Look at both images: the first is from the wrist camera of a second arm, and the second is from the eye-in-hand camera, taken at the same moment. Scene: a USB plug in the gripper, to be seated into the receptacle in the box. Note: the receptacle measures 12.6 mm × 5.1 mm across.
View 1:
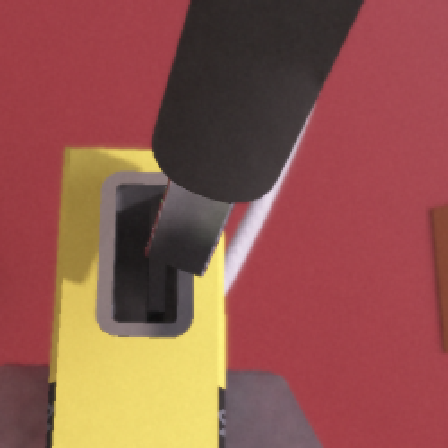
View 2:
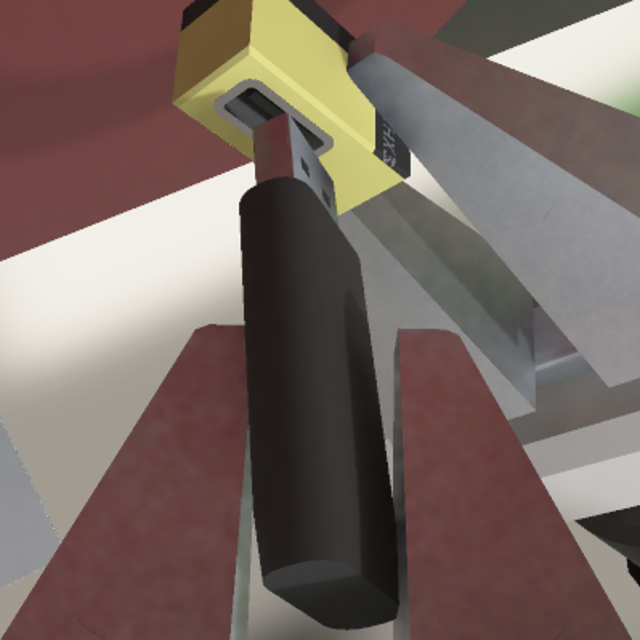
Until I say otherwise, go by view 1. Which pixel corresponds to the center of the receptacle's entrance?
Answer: [146, 252]
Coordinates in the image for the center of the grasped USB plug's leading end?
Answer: [197, 203]
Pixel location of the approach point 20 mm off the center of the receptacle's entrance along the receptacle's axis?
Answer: [153, 76]
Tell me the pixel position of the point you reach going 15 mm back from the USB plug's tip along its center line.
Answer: [252, 57]
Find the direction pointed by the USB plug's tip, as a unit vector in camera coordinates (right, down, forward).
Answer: [-0.15, 0.36, 0.92]
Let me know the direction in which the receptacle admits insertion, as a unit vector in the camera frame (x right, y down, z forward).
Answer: [0.00, 0.36, 0.93]
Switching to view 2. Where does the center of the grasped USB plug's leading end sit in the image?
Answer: [294, 155]
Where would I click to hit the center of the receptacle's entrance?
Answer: [275, 125]
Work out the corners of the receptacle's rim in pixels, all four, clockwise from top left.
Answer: [221, 106], [251, 85], [326, 143], [296, 161]
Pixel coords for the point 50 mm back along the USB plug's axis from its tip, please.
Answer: [332, 560]
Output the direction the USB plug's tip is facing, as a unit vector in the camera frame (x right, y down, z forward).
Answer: [-0.08, -0.83, 0.55]
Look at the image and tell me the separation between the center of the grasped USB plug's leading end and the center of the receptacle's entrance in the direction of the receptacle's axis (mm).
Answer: 7 mm
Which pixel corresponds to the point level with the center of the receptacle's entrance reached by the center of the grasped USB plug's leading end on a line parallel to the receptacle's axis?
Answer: [296, 110]
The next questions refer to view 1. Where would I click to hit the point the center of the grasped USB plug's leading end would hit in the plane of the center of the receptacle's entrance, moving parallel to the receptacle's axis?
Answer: [191, 252]
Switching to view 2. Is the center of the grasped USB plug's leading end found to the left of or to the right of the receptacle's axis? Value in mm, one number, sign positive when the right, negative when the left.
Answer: 2
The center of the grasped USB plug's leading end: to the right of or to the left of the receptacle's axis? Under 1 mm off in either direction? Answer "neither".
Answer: Right
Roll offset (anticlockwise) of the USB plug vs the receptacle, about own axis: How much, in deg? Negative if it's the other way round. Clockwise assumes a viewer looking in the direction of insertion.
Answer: -17
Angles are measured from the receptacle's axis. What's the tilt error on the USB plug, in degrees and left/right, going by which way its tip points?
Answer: 5° left
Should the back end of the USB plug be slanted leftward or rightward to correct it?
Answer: It should be slanted leftward.
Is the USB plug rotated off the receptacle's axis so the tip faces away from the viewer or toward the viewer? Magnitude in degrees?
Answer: Away, 7 degrees
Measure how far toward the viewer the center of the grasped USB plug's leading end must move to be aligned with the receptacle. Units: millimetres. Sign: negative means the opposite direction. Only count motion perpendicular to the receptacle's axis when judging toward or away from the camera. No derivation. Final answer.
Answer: -3
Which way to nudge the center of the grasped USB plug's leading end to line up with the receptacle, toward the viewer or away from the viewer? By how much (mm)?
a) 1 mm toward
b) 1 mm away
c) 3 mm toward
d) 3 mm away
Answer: d
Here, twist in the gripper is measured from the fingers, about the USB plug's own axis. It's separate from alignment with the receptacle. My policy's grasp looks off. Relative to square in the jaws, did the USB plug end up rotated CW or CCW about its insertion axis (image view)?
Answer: CCW
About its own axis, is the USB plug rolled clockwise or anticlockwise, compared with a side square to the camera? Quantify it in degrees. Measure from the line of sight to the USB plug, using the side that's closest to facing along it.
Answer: Anticlockwise, 23 degrees
